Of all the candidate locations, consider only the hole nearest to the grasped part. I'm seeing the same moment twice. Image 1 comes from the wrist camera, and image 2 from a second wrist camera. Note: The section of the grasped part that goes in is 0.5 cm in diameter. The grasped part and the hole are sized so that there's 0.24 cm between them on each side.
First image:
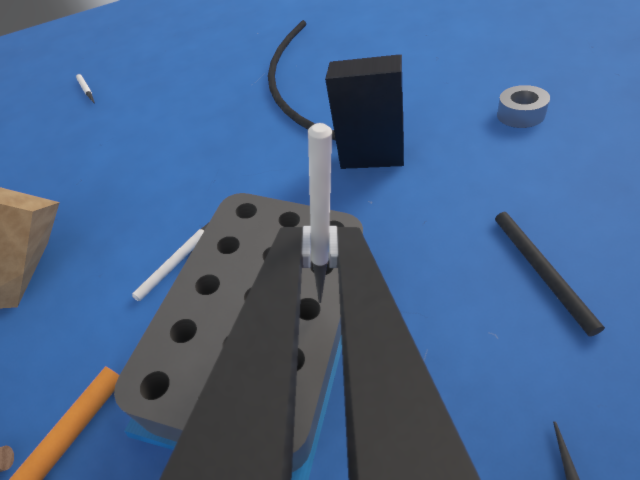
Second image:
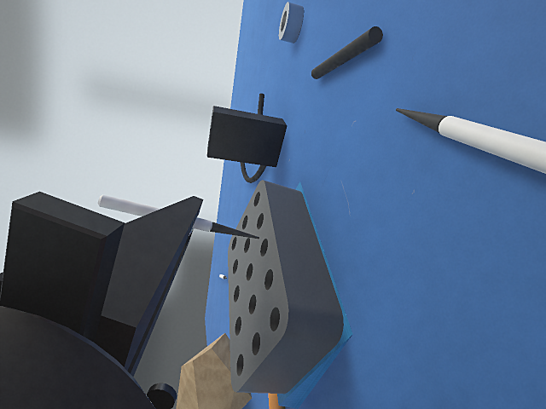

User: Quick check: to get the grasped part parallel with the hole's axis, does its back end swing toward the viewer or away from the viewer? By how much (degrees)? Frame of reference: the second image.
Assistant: 1° toward
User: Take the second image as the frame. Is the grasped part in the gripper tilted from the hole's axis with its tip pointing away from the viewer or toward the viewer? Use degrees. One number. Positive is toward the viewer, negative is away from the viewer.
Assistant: 1
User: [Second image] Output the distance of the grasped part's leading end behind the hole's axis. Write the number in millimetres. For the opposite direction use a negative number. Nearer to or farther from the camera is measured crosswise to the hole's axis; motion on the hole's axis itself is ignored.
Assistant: -2.0
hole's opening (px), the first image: (307, 308)
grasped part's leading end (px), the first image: (320, 302)
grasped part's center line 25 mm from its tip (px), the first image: (320, 261)
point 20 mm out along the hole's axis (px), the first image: (306, 279)
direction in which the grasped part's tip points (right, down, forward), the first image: [0.00, 0.65, 0.76]
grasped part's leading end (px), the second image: (258, 238)
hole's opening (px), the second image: (264, 247)
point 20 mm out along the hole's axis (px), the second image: (228, 239)
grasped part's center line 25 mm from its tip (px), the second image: (212, 226)
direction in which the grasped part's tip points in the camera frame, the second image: [0.91, 0.26, 0.33]
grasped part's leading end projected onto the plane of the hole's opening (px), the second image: (267, 239)
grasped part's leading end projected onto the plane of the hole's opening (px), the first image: (320, 308)
